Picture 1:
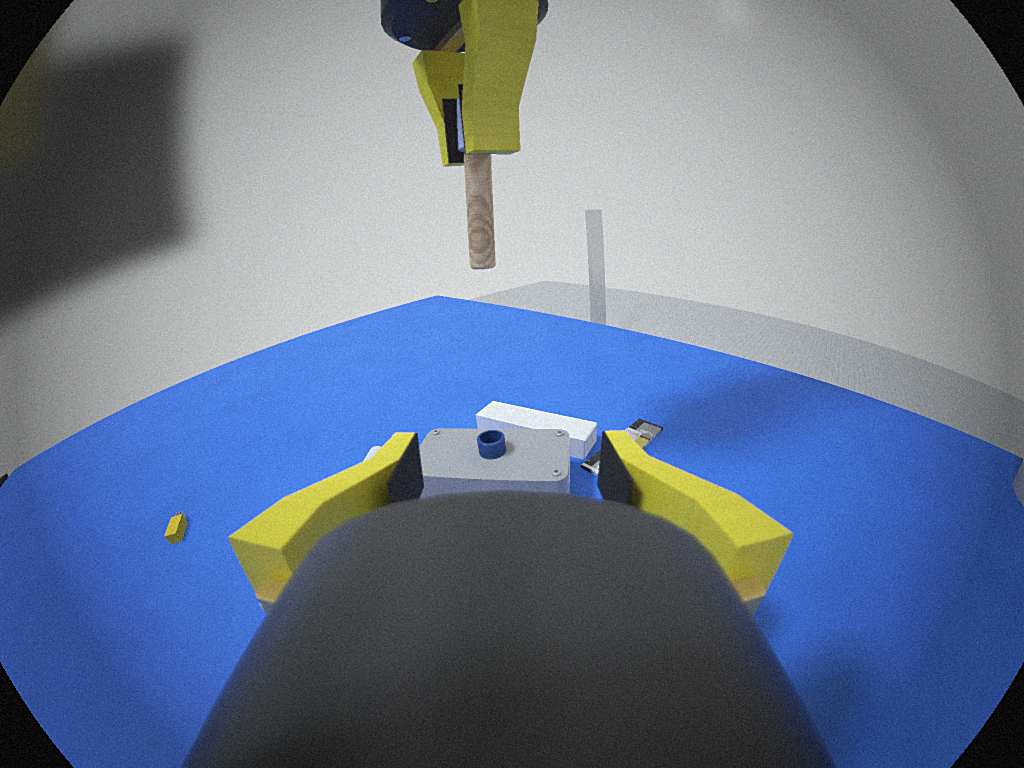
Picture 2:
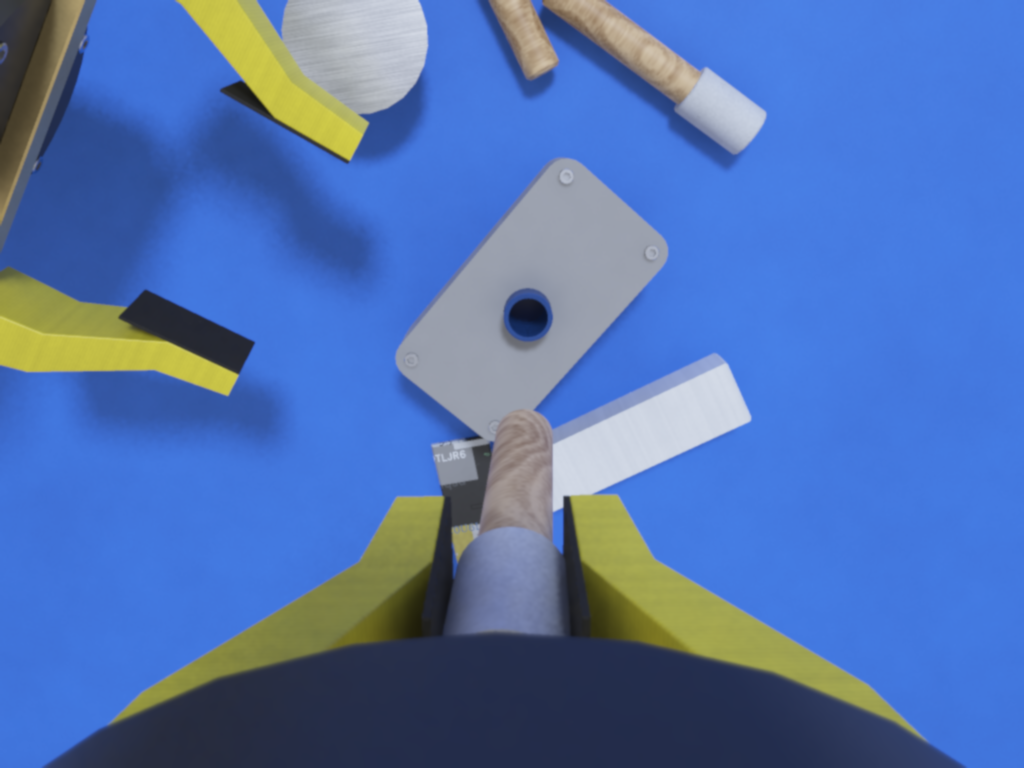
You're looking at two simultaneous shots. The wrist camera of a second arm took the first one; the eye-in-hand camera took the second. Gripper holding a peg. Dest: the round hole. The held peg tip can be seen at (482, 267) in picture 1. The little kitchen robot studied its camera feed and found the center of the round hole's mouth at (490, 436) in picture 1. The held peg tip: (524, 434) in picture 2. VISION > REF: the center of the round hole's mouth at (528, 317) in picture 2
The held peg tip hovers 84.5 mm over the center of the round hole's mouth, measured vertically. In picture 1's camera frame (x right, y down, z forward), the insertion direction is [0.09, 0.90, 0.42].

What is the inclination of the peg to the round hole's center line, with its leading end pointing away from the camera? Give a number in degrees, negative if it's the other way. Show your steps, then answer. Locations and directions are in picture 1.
If it were straight, the peg would be seen about 84° from end-on
It's seen about 82° from end-on
Its rear end leans 84 - 82 = 2° towards the camera, so its leading end points away from the camera
Final answer: +2
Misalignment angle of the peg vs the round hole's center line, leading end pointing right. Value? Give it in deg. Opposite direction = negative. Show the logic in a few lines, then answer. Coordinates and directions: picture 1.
Leading end at (482, 267)
30 mm back along its center line: (479, 199)
If it were straight, that would be at (475, 199)
The difference has a component of 4.2 px right
At about 2.4 px/mm, that's 4.2 / 2.4 = 1.8 mm
Its rear end leans asin(1.8 / 30) = 3° that way, so its leading end points left
Final answer: -3
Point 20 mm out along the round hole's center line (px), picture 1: (485, 402)
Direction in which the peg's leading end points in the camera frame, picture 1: [0.03, 0.90, 0.44]
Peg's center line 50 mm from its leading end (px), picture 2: (513, 567)
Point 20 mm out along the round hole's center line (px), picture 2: (529, 332)
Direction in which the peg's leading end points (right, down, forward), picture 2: [0.05, -0.32, 0.95]
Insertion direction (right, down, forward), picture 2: [0.00, -0.28, 0.96]
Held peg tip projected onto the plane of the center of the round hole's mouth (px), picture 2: (519, 338)
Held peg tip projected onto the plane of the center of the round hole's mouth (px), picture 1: (503, 434)
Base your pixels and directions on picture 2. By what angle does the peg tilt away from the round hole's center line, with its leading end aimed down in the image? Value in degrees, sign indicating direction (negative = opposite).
-2
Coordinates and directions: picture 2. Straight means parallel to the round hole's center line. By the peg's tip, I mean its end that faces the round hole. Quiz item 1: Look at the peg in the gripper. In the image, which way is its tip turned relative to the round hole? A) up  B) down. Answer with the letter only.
A
